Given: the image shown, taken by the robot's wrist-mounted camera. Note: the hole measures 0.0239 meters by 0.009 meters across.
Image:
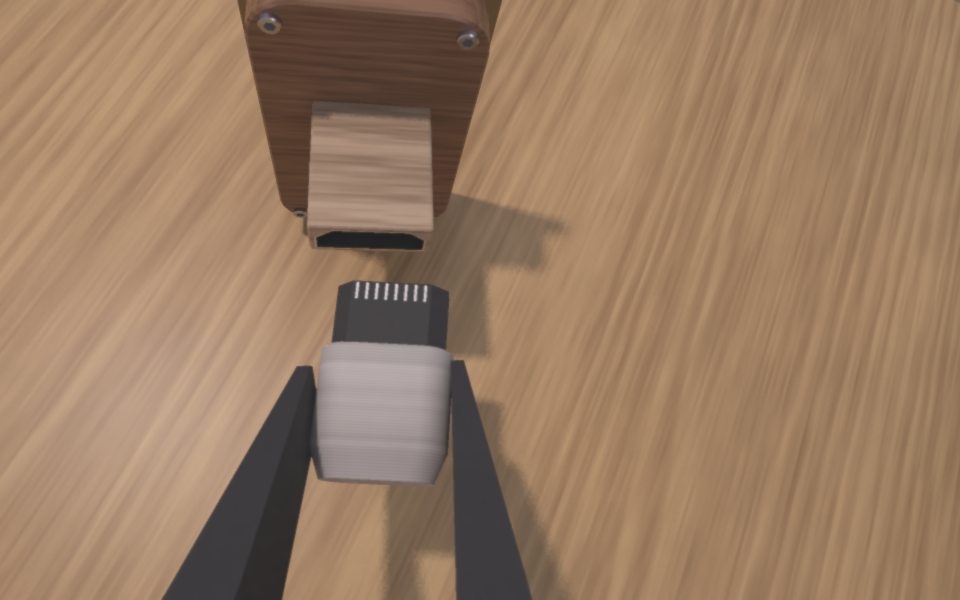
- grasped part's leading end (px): [394, 289]
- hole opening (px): [370, 240]
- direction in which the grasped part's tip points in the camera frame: [0.05, -0.94, 0.35]
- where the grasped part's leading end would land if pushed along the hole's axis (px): [394, 236]
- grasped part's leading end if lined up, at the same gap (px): [370, 293]
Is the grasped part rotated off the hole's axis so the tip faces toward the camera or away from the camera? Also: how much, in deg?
away, 0.4°
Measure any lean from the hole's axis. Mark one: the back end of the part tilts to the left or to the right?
left
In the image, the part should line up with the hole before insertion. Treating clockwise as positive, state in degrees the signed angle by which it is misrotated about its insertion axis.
-8.3°
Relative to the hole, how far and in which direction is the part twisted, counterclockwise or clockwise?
It's twisted 8.3° counterclockwise.
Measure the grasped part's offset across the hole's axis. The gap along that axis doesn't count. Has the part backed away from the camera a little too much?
No
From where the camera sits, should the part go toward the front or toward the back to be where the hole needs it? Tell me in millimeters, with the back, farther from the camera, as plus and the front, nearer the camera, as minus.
+2.5 mm
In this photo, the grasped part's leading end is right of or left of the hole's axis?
right
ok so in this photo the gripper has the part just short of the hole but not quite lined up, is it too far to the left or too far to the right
too far to the right
